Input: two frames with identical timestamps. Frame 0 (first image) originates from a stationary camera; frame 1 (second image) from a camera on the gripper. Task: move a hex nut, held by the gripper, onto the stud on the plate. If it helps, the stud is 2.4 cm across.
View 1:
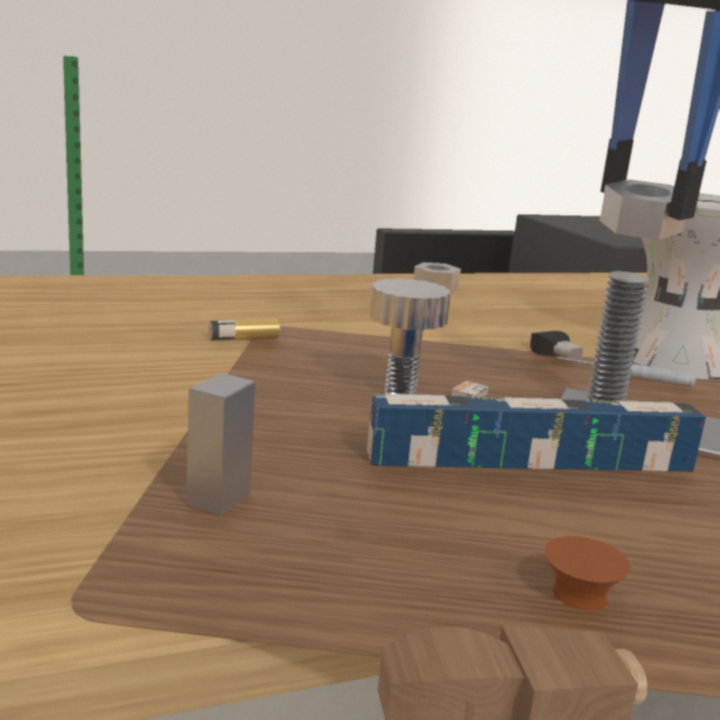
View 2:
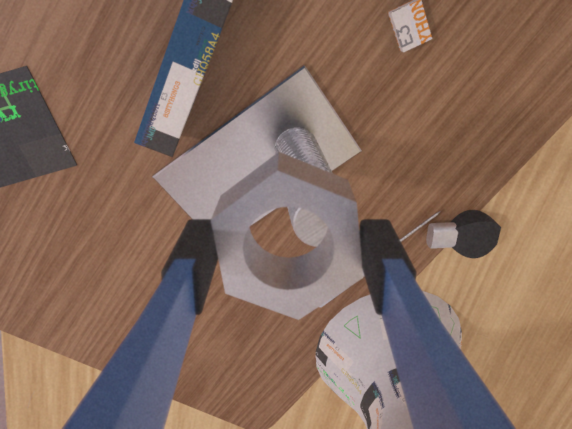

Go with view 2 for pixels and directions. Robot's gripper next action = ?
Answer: Tilt the hex nut's rear end 4.2° to the right and 8.3° further from the camera, pivoting on its leading end. Shift the hex nut 11.0 mm to the right and 23.3 mm further from the camera. Then guide it straight on.
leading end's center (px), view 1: (640, 226)
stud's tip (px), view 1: (629, 275)
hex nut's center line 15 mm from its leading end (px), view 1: (645, 200)
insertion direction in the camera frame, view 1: [-0.08, 0.94, 0.32]
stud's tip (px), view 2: (322, 222)
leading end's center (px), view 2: (288, 221)
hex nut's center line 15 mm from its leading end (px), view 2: (288, 241)
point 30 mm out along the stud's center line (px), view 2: (337, 265)
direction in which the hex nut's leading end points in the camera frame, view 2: [0.00, -0.35, 0.94]
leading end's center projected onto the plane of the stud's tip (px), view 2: (278, 178)
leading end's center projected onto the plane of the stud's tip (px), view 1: (629, 284)
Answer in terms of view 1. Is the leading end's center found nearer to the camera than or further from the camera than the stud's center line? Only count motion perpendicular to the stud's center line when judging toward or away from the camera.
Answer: nearer
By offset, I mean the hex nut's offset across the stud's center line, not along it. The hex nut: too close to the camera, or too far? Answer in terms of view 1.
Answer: Too close
